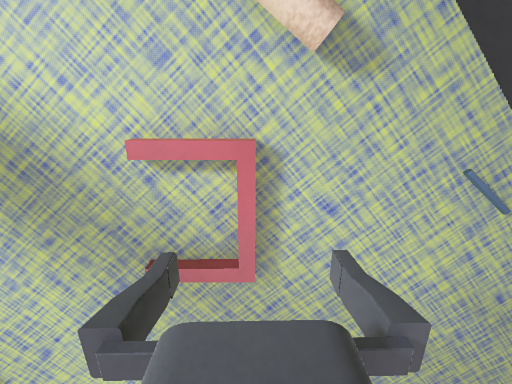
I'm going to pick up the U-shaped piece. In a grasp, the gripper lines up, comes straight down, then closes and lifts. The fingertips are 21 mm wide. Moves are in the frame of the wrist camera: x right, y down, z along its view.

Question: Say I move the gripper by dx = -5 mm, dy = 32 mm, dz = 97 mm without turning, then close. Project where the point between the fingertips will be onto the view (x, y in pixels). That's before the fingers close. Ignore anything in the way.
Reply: [250, 269]

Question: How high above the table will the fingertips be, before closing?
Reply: 8 mm

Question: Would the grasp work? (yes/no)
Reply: no

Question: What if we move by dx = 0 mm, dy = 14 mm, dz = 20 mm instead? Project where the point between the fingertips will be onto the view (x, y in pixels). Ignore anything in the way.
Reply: [254, 277]

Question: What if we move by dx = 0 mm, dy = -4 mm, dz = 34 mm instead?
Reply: [254, 246]

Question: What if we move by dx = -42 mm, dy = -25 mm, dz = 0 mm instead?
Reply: [187, 224]

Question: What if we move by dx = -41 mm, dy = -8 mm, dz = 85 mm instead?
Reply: [211, 232]
